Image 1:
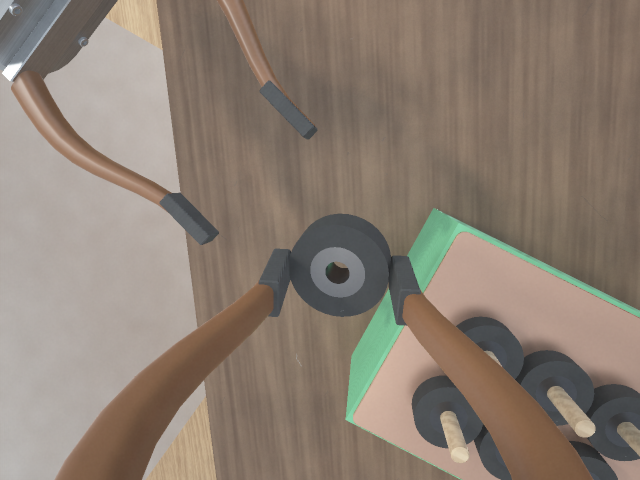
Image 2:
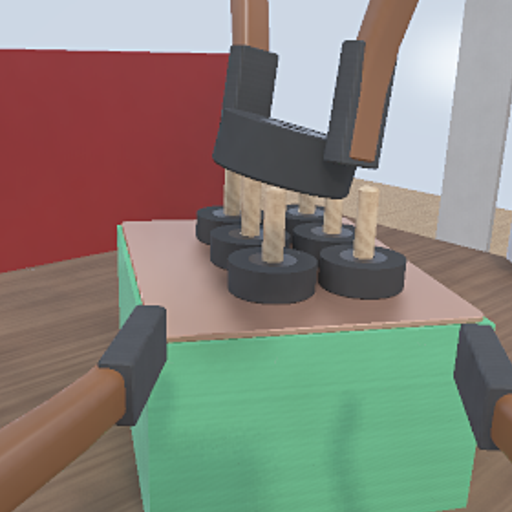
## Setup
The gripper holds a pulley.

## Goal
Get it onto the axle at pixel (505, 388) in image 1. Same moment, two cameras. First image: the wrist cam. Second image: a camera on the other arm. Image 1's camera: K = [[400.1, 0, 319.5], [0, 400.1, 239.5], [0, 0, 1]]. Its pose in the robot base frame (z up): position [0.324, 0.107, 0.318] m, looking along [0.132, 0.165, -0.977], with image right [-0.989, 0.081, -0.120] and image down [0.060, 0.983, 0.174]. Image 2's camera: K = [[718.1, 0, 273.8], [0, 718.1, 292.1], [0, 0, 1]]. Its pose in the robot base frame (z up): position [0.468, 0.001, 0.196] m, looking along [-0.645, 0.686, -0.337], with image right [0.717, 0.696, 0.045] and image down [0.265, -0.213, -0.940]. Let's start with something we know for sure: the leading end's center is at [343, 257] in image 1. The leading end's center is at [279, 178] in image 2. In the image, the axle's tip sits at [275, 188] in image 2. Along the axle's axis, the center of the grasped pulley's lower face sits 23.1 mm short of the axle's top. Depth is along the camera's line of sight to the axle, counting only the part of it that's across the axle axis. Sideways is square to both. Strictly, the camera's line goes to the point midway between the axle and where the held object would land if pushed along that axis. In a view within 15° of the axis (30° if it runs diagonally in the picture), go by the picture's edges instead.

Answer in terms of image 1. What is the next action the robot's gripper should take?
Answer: Swing the pulley's tail end 10 degrees right and 9 degrees closer to the camera, pivoting on its leading end. Shift the pulley 44.5 mm right and 89.7 mm farther from the camera. Then slide it straight on.
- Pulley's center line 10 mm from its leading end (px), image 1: [339, 268]
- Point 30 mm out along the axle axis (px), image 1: [530, 429]
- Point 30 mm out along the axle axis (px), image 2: [279, 114]
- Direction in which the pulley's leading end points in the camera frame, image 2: [-0.27, 0.92, 0.27]
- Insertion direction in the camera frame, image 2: [-0.04, 0.94, 0.34]
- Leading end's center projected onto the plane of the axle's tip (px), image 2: [275, 260]
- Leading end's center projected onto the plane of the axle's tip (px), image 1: [346, 246]
